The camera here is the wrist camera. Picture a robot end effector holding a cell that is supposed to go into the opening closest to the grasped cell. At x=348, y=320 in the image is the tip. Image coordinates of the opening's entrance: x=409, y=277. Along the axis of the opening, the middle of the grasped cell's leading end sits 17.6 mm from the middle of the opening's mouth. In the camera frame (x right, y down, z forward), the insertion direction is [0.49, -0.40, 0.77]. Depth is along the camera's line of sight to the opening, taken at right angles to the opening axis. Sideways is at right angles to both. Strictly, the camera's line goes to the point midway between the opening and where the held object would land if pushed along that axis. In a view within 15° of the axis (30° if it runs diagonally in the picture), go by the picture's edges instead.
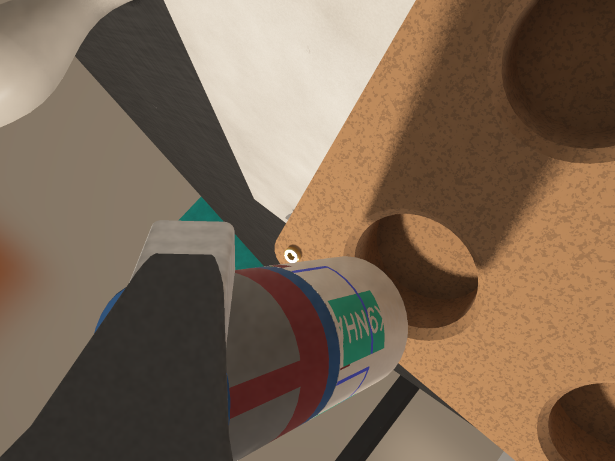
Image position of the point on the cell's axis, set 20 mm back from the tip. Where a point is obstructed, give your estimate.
x=290, y=339
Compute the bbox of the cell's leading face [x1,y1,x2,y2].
[295, 256, 408, 385]
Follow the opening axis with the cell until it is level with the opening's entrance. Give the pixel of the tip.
x=381, y=279
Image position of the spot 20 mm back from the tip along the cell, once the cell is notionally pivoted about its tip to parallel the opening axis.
x=298, y=382
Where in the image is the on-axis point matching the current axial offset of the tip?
x=378, y=319
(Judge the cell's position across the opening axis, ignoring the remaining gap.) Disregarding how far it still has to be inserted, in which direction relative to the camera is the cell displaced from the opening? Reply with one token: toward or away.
away
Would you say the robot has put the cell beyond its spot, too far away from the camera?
Yes
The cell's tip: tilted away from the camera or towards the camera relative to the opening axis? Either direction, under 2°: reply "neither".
Away
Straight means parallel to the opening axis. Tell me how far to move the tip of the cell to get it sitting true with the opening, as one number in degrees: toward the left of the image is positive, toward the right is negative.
16°
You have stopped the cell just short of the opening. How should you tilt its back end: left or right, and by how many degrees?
Right, 16°
